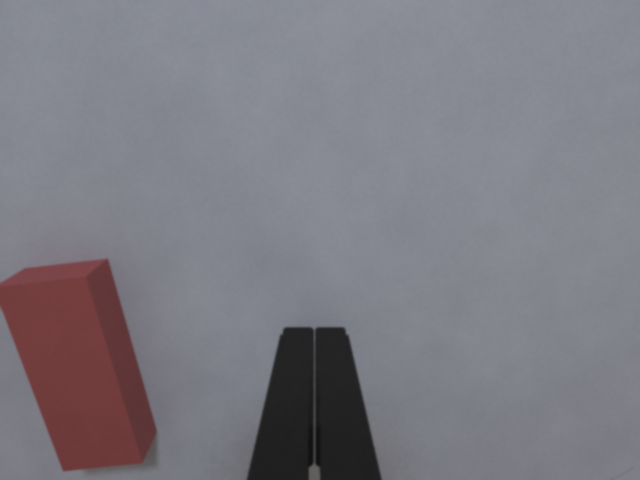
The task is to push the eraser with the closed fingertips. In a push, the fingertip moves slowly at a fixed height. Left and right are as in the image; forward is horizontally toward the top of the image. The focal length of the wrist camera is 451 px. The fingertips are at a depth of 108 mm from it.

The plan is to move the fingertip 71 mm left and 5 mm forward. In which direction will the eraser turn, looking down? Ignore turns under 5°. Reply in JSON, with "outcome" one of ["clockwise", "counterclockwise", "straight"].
{"outcome": "counterclockwise"}

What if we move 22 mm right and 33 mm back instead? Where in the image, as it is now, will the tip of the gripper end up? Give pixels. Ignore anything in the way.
[398, 453]

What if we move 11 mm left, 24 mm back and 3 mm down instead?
[271, 416]
